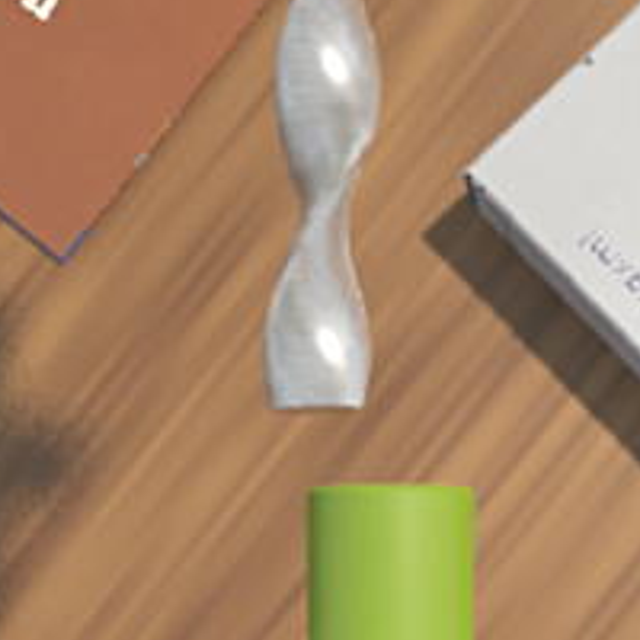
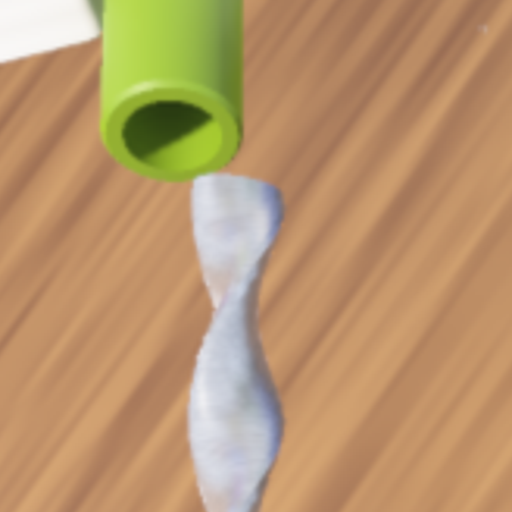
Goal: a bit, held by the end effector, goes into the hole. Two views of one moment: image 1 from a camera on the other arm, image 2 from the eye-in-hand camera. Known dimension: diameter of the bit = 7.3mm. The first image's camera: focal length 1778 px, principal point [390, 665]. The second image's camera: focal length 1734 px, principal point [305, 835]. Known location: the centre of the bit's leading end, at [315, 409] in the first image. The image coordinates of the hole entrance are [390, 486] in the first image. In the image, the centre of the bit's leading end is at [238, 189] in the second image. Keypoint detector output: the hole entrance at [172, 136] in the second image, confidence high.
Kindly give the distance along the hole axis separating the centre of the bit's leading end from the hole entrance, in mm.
5.3 mm
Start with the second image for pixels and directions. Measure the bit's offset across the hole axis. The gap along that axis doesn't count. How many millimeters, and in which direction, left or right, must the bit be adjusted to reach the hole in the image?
5.3 mm, left
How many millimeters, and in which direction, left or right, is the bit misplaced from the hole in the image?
5.3 mm, right
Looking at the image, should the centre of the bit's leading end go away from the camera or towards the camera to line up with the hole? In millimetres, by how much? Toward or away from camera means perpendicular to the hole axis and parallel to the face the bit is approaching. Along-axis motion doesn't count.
Away, 0.5 mm
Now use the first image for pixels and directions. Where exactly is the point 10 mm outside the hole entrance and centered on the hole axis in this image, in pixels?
[390, 337]
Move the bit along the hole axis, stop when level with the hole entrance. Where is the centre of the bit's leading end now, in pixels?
[315, 487]
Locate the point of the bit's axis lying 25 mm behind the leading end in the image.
[329, 44]
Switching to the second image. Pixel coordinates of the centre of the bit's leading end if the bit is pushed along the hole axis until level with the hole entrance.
[238, 134]
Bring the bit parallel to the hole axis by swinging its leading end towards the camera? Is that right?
No
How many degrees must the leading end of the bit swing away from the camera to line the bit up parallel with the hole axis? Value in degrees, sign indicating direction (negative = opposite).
5
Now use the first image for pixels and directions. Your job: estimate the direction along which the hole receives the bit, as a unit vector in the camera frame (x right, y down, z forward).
[0.00, 1.00, 0.08]
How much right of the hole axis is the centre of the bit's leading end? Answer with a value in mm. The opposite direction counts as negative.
-5.1
